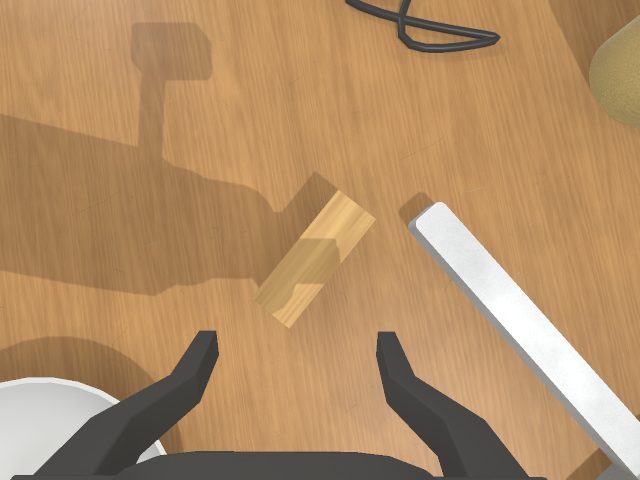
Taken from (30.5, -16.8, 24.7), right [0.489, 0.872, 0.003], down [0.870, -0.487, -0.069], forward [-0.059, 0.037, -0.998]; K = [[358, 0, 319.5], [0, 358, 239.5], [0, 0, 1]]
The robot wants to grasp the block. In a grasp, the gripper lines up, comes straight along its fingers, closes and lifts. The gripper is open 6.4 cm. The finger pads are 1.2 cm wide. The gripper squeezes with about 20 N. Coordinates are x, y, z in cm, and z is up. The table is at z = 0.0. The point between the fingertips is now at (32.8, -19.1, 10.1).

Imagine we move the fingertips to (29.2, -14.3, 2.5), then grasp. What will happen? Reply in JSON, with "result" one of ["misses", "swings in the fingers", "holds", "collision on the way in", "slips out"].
{"result": "holds"}

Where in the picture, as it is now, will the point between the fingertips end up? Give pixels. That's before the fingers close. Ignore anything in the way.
(343, 226)

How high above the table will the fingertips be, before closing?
2.5 cm

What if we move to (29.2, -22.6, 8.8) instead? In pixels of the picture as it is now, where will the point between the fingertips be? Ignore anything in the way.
(190, 302)

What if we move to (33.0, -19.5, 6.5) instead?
(296, 335)

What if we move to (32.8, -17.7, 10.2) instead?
(327, 327)

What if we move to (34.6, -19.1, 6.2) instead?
(318, 357)
